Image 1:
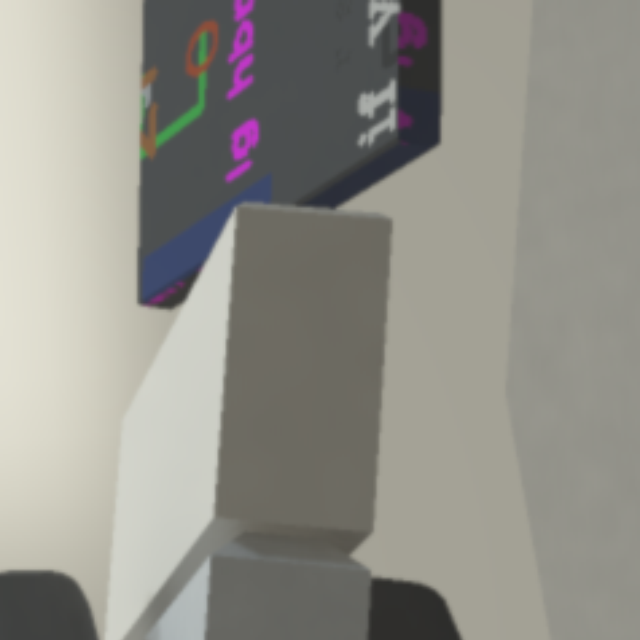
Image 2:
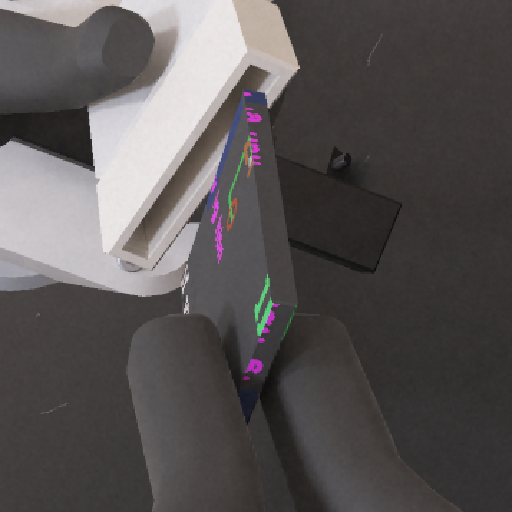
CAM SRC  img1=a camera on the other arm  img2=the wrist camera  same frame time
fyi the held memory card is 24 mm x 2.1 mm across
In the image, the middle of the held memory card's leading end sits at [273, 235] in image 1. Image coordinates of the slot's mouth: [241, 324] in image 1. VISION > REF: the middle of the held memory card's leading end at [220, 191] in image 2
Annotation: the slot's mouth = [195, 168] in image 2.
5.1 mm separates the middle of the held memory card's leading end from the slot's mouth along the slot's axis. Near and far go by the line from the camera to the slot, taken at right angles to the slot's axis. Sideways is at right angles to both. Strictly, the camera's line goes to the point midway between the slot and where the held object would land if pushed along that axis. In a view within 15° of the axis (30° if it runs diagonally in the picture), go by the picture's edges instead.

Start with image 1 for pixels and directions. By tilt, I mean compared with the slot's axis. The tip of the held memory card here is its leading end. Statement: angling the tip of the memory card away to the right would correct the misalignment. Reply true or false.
false
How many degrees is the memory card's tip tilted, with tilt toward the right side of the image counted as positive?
3°
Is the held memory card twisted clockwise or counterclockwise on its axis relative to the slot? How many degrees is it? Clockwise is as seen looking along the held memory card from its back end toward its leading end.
Counterclockwise, 17°
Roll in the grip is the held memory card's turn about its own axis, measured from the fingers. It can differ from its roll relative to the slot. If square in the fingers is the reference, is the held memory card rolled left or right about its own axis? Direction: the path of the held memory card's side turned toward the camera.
Left
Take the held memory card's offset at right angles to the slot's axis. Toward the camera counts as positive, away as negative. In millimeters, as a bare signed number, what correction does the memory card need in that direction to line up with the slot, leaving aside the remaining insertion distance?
1
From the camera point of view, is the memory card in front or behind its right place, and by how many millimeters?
Behind, 1 mm
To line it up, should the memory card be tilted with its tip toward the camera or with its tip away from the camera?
Tilt it 3° with its tip toward the camera.
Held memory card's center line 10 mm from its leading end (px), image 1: [276, 38]
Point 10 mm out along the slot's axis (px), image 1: [255, 127]
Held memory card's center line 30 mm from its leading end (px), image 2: [239, 393]
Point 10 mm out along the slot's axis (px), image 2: [207, 223]
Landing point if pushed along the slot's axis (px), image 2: [213, 164]
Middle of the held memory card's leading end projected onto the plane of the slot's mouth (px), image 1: [266, 336]
